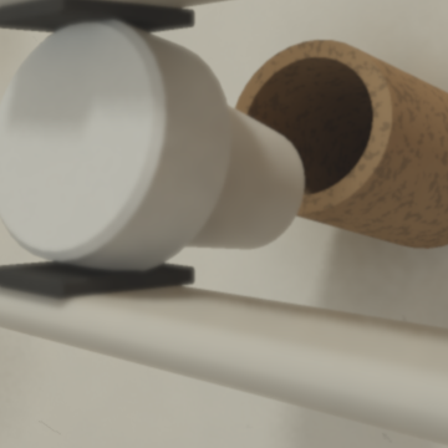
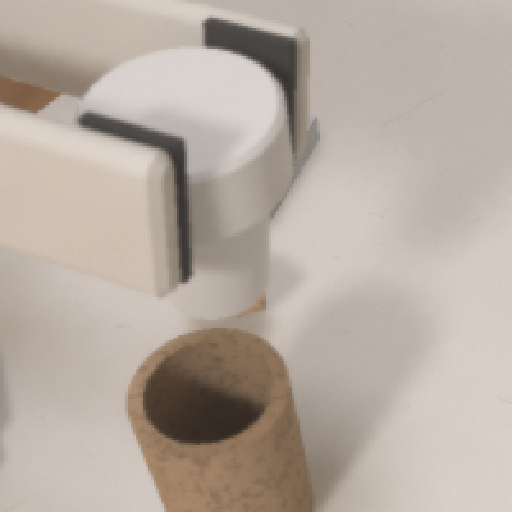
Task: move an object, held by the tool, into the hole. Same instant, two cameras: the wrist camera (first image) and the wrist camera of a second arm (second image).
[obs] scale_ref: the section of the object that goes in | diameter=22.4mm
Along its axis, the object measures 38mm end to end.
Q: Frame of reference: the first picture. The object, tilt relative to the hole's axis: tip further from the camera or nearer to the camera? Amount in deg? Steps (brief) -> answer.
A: If it were straight, the object would be seen about 37° from end-on
It's seen about 38° from end-on
Its back end leans 38 - 37 = 1° further from the camera, so its tip points nearer to the camera
=> nearer, 1°

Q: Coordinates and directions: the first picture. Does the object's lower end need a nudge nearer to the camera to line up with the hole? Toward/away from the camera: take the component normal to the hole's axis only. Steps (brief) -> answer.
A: The first picture: tip at x=249, y=188, hole at x=304, y=125
The second picture: tip at x=217, y=279, hole at x=208, y=390
Let g be the gap along the axis, d the offset away from the first picture's camera, and s the offset downward in the first picture
s ≈ 11.8 mm
In the first picture it looks 3.5 mm out along the axis: 0.57 g + 0.82 d - 0.05 s = 3.5
In the second picture it looks 17.9 mm out along the axis: 0.63 g - 0.65 d + 0.43 s = 17.9
Solving: g = 14.9 mm, d = -5.3 mm
=> no

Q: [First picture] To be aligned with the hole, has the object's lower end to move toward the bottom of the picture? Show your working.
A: Tip at x=249, y=188, hole at x=304, y=125
Gap along the axis ≈ 14.9 mm
Pushed straight in, it lands at x=306, y=205
Its miss has a component of 74.7 px toward the bottom of the picture
Scale that way ≈ 6.34 px/mm
Offset = 74.7 / 6.34 = 11.8 mm
=> no

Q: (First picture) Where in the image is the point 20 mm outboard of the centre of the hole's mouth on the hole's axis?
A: x=228, y=96

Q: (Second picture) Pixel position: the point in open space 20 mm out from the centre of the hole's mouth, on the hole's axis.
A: x=185, y=316

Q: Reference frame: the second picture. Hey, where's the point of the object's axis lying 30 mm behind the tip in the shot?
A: x=187, y=147

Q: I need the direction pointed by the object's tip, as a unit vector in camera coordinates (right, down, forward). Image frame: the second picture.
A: [0.02, 0.65, 0.76]

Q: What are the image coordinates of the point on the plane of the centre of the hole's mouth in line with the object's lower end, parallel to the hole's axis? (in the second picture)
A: x=231, y=334
